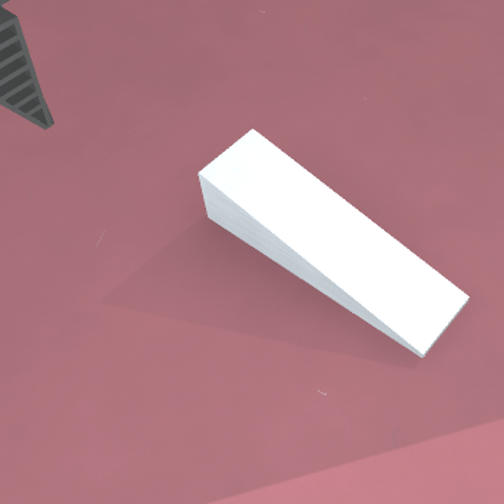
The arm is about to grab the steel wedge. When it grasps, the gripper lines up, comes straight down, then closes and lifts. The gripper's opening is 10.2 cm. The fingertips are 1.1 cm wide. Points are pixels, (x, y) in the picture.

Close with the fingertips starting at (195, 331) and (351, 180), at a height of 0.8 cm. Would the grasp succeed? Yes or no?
Yes
